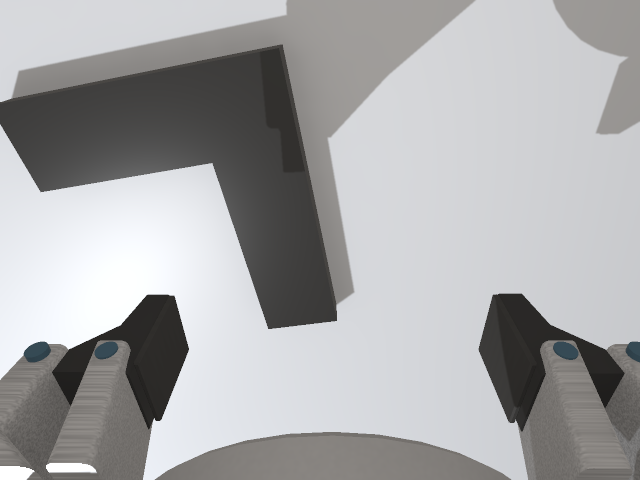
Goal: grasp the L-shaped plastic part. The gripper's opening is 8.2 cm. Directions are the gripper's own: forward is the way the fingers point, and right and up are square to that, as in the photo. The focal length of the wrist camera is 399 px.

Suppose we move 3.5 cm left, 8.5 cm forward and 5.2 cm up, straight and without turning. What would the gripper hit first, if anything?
The L-shaped plastic part

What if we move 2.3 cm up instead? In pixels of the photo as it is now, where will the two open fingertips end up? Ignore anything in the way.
[163, 251] and [503, 249]

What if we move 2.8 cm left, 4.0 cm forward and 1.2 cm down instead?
[148, 272] and [366, 271]

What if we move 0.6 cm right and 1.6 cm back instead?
[187, 369] and [534, 370]
